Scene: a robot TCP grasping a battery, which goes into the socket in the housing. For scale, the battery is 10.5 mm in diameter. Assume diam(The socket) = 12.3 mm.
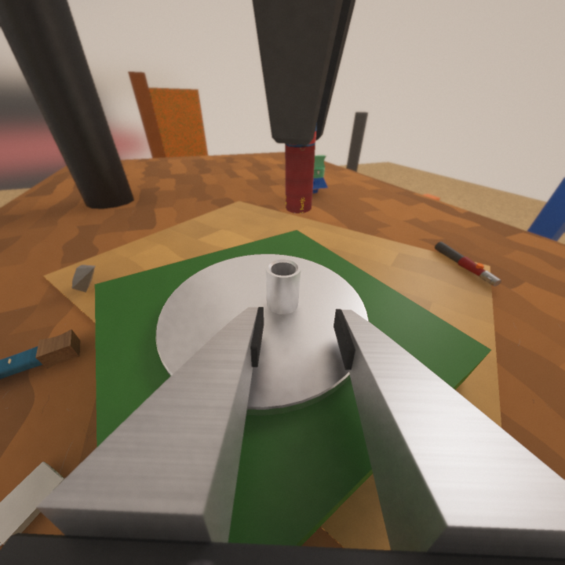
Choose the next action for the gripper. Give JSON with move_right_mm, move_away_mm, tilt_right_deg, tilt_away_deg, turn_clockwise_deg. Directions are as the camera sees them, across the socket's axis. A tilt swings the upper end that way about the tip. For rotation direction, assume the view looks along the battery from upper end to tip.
{"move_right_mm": -5.6, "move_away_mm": 1.4, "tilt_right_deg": 2, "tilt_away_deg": 3, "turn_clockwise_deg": 0}
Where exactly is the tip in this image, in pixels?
[298, 208]
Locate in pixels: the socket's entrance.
[283, 267]
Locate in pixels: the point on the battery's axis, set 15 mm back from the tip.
[299, 168]
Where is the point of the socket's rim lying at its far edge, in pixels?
[283, 260]
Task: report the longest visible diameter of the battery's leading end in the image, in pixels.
25
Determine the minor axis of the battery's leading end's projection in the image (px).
10
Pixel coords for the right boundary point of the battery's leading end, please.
[311, 208]
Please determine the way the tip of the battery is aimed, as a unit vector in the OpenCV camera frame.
[0.03, 0.77, 0.64]
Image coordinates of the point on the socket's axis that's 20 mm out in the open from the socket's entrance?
[284, 228]
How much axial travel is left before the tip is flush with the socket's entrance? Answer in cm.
2.9 cm
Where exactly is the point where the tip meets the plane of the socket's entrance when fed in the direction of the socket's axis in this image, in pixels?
[294, 269]
